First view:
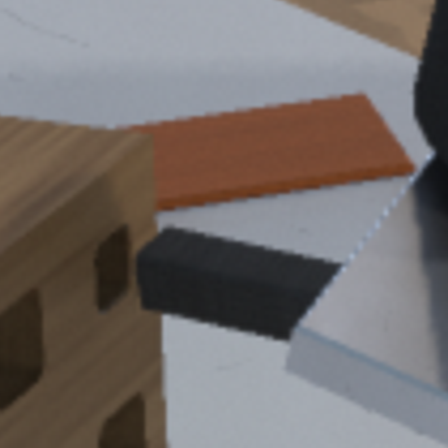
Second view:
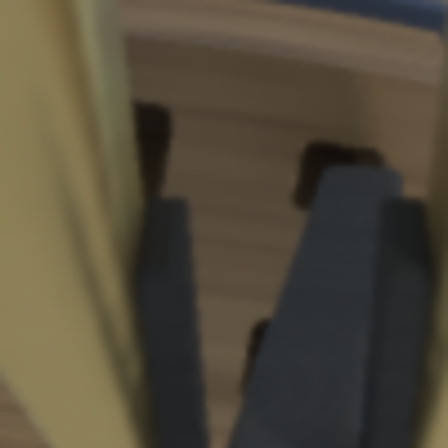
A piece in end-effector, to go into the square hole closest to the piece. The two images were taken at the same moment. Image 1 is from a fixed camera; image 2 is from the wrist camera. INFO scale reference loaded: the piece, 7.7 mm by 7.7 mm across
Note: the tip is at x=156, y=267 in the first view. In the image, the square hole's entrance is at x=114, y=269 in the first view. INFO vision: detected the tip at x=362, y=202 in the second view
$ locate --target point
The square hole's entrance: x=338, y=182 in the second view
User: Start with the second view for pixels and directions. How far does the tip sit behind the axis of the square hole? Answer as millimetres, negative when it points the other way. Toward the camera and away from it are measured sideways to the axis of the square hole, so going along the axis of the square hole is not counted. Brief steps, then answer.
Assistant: The second view: tip at x=362, y=202, square hole at x=338, y=182
The first view: tip at x=156, y=267, square hole at x=114, y=269
Let g be the gap along the axis, d the offset away from the second view's camera, and s the offset to the right in the second view
s ≈ 2.0 mm
In the second view it looks 2.4 mm out along the axis: 0.36 g + 0.93 d - 0.02 s = 2.4
In the first view it looks 4.9 mm out along the axis: 0.89 g + 0.33 d + 0.3 s = 4.9
Solving: g = 4.5 mm, d = 0.9 mm
Final answer: +0.9
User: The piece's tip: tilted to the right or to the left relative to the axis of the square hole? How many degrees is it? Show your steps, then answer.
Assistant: Tip at x=362, y=202
30 mm back along its center line: x=329, y=329
If it were straight, that would be at x=392, y=342
The difference has a component of 58.7 px to the left
At about 13.02 px/mm, that's 58.7 / 13.02 = 4.5 mm
Its back end leans asin(4.5 / 30) = 9° that way, so its tip points to the right
Final answer: right, 9 deg
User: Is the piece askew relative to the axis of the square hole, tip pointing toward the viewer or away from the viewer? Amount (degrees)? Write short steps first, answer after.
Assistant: Tip at x=362, y=202
30 mm back along its center line: x=329, y=329
If it were straight, that would be at x=392, y=342
The difference has a component of 20.6 px toward the viewer
At about 11.13 px/mm, that's 20.6 / 11.13 = 1.9 mm
Its back end leans asin(1.9 / 30) = 4° that way, so its tip points away from the viewer
Final answer: away, 4 deg
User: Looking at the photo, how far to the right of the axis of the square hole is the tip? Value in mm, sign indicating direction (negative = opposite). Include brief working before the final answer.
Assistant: Tip at x=362, y=202, square hole at x=338, y=182
Gap along the axis ≈ 4.5 mm
Pushed straight in, it lands at x=358, y=186
Its miss has a component of 19.4 px to the right
Scale that way ≈ 9.9 px/mm
Offset = 19.4 / 9.9 = 2.0 mm
Final answer: +2.0
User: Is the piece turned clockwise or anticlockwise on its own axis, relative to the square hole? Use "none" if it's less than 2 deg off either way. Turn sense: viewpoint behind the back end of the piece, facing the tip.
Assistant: anticlockwise
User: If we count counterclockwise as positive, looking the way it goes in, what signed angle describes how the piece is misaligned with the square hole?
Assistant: 11°
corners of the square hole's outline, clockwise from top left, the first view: x=95, y=250, x=128, y=223, x=131, y=288, x=99, y=316
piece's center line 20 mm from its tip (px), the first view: x=297, y=298
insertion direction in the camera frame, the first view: [-0.95, -0.05, 0.32]
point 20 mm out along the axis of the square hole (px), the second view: x=351, y=260
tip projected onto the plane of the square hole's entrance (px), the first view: x=122, y=263
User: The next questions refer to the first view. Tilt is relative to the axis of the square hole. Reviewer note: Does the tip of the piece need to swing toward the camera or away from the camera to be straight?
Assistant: The tip needs to swing 8° toward the camera.
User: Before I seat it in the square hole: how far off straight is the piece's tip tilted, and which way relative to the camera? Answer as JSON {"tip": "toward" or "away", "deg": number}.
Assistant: {"tip": "away", "deg": 8}
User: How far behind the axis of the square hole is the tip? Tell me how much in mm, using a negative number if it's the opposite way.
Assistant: +2.0
